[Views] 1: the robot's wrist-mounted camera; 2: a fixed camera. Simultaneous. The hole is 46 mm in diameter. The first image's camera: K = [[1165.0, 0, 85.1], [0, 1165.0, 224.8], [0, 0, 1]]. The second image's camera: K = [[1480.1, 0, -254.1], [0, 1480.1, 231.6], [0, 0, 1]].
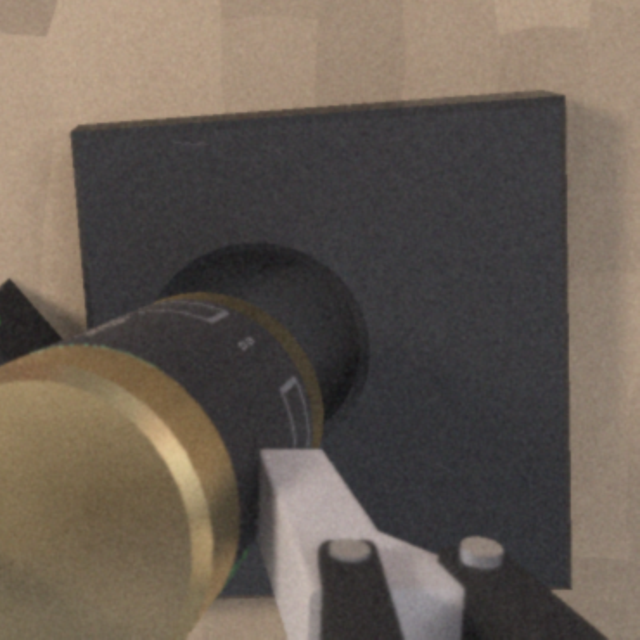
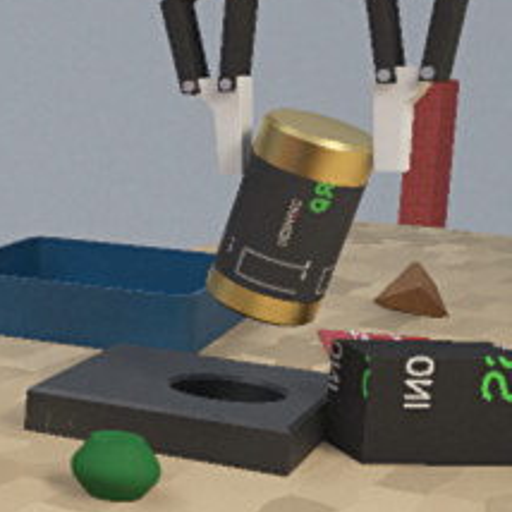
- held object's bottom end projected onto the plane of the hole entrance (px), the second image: (252, 391)
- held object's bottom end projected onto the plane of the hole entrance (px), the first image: (208, 351)
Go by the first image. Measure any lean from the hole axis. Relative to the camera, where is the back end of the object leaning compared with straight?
Toward the camera
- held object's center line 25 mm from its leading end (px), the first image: (168, 437)
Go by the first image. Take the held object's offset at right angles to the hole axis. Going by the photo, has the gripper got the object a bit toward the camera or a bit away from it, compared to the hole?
A bit toward the camera, 1 mm.
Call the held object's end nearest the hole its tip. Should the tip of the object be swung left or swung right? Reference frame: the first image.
It should be swung left.
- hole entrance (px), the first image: (255, 353)
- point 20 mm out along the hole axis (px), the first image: (259, 381)
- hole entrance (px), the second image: (227, 387)
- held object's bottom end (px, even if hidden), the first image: (209, 406)
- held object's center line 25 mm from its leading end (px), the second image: (279, 248)
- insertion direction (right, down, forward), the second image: [-0.03, 0.99, 0.14]
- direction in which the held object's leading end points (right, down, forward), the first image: [0.38, -0.07, 0.92]
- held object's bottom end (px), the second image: (258, 303)
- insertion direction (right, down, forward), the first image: [0.10, -0.18, 0.98]
